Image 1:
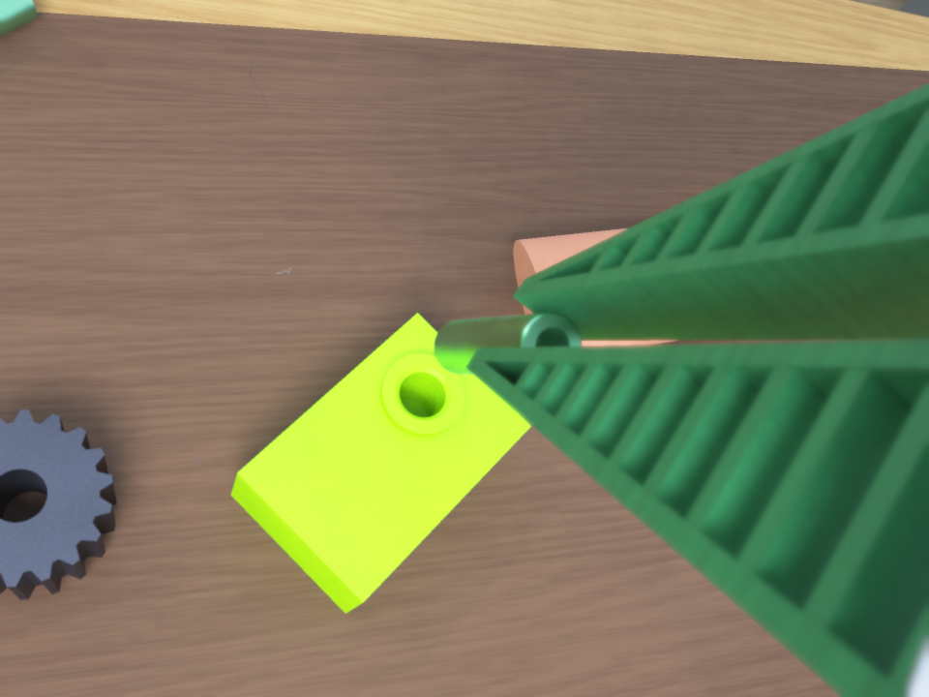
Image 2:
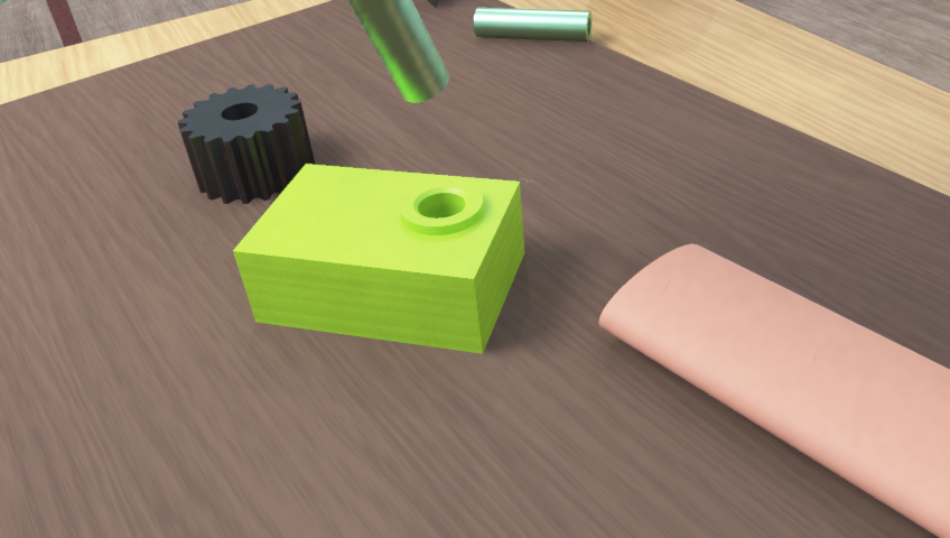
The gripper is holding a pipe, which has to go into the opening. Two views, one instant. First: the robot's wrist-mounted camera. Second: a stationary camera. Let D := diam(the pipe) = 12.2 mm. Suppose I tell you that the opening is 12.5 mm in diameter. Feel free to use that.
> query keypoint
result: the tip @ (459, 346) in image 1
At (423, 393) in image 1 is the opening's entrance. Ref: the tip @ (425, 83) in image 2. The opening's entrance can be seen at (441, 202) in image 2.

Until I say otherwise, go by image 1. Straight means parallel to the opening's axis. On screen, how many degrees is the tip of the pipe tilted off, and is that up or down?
20°, up

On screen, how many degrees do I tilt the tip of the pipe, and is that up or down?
20°, down

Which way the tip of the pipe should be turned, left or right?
It should be turned to the right.

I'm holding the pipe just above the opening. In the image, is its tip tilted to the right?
No

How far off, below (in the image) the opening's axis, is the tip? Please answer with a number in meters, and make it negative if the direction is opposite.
0.000
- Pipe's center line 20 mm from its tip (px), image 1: (492, 346)
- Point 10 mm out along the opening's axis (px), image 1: (433, 380)
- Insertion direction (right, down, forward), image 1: [-0.28, 0.35, 0.89]
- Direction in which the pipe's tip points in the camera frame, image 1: [-0.35, 0.00, 0.94]
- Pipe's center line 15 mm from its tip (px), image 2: (398, 34)
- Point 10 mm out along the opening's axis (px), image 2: (436, 169)
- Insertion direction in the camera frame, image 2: [0.09, 0.79, 0.61]
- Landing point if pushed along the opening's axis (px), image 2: (441, 202)
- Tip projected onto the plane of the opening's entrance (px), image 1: (423, 392)
